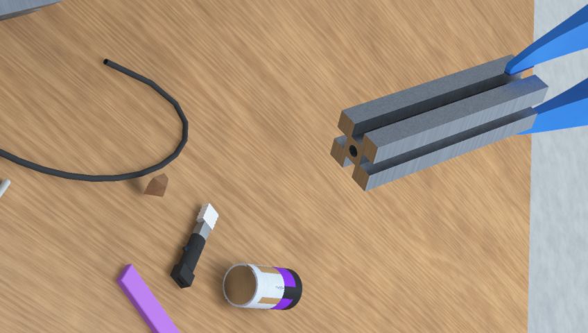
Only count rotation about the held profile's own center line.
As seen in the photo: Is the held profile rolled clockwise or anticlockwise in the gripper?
clockwise
